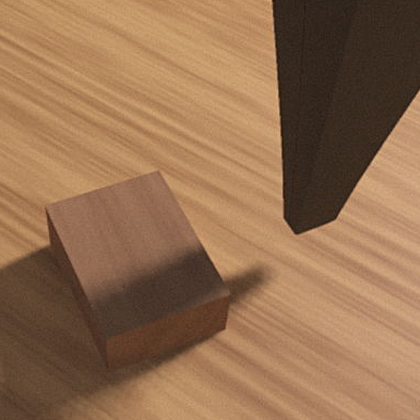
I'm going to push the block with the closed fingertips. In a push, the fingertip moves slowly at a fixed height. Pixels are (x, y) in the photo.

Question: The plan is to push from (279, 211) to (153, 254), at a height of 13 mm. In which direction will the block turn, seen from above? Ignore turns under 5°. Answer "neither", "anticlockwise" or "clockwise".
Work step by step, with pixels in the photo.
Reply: In the photo, it goes mostly left.
The center of mass is at (134, 267). Projected to the push's height, it's at (134, 259).
The push's line passes through the center of mass.
Pushing left, through the center of mass, slides it with almost no turn.
Answer: neither
